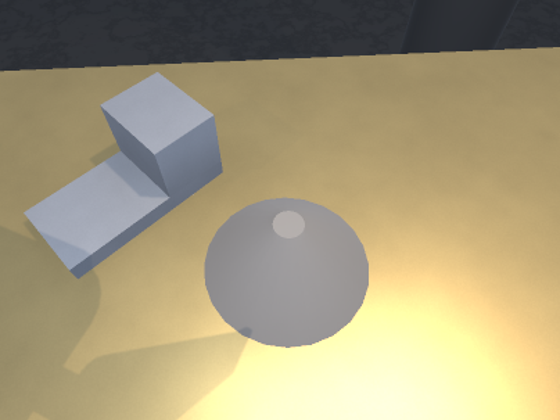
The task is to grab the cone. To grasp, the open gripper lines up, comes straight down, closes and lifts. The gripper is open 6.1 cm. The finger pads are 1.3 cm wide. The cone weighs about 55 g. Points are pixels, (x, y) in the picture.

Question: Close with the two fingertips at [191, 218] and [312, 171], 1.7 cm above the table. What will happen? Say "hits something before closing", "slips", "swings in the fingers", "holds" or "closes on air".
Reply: closes on air
